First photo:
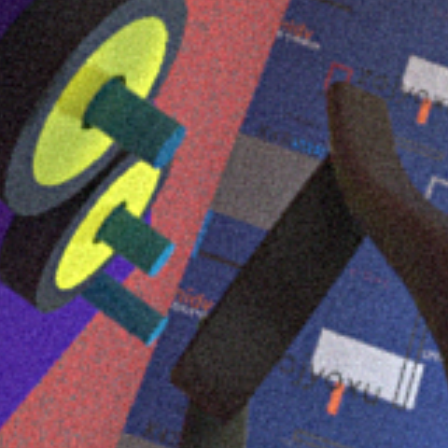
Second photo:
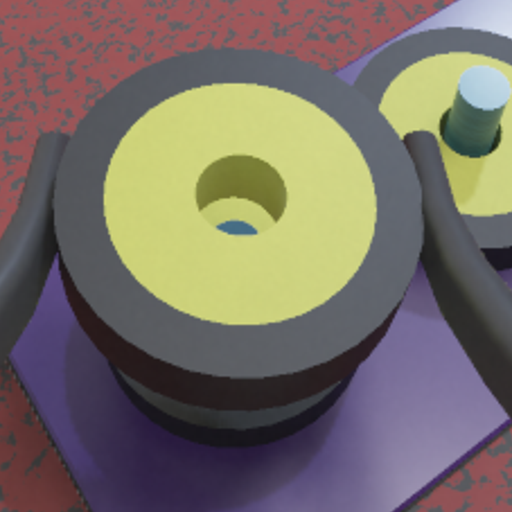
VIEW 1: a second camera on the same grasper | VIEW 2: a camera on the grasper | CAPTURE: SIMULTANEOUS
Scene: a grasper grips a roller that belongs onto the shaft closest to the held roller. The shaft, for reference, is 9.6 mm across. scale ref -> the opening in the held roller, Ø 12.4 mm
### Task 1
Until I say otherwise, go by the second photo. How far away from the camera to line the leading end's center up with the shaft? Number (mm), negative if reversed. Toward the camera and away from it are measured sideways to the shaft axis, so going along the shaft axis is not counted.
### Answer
9.9

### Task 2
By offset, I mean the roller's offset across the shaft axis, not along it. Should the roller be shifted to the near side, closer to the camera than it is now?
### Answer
No

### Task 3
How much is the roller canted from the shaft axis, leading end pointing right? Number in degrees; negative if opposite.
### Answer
-4

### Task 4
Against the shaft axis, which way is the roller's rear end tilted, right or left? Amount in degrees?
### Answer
4 degrees right

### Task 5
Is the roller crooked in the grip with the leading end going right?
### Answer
No

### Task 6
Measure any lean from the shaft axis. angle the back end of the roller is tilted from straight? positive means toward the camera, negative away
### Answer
-3°
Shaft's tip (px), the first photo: (170, 148)
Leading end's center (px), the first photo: (260, 251)
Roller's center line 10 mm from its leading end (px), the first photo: (309, 288)
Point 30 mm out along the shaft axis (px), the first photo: (307, 242)
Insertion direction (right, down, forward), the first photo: [-0.82, -0.53, 0.19]
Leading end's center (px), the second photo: (234, 236)
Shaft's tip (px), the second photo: (234, 246)
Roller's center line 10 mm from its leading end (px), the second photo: (240, 200)
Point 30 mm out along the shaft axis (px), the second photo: (234, 157)
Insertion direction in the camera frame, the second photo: [-0.02, 0.62, 0.78]
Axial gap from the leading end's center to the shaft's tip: 25.1 mm
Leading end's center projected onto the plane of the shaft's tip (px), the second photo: (235, 304)
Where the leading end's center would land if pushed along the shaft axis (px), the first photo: (141, 167)
